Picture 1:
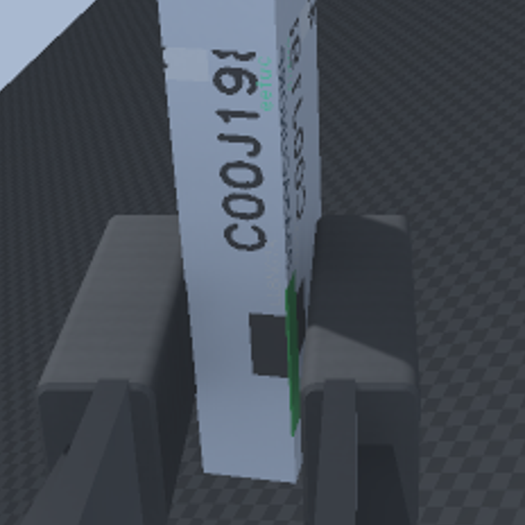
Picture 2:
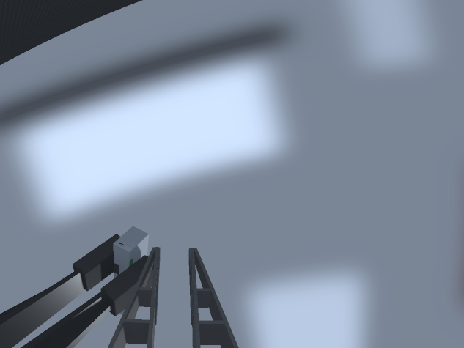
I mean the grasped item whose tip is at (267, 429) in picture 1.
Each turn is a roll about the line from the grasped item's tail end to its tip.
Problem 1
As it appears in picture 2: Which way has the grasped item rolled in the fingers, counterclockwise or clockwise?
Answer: counterclockwise
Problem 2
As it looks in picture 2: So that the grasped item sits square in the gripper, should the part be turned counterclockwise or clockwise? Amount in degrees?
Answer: clockwise, 9°
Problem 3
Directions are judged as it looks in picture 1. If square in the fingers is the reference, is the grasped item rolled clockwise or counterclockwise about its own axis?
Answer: clockwise
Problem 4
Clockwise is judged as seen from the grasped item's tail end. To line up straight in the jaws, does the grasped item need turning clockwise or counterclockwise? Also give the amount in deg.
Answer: counterclockwise, 9°
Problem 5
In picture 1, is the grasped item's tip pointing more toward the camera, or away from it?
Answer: away
